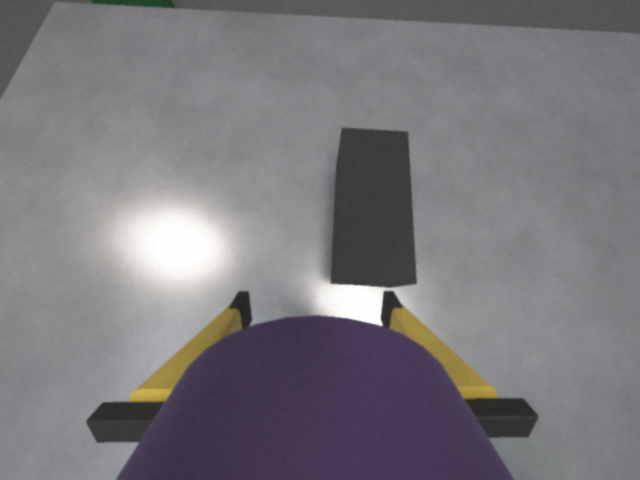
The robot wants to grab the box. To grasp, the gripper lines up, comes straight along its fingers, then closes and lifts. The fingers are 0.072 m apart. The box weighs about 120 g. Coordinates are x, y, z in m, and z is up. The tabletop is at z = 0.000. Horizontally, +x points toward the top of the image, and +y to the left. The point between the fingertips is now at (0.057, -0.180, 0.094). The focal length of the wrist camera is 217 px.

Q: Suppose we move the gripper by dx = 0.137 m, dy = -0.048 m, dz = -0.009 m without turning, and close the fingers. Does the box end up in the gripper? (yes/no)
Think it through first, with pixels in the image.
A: Open fingertips: (332, 117) and (426, 118)
Their height above the table: 0.086 m
Way in: clear.
Between the pads: nothing. They close 0.028 m short of it.
Answer: no

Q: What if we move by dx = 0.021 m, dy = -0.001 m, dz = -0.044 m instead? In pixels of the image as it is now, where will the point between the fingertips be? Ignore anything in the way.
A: (317, 275)

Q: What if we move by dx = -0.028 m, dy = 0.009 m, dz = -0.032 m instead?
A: (302, 347)
